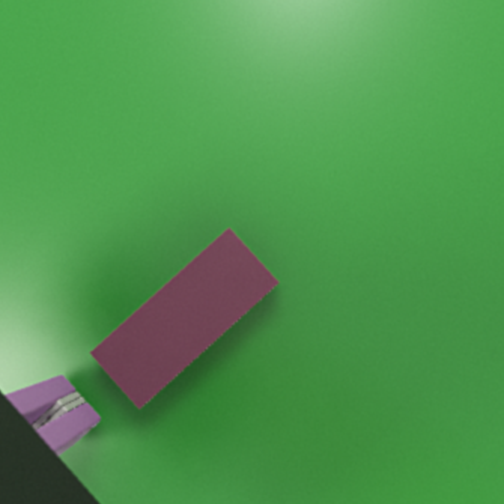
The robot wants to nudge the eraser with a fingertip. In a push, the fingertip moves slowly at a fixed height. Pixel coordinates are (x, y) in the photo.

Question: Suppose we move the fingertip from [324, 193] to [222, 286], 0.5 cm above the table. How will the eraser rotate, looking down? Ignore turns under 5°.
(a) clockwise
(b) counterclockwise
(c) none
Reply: c
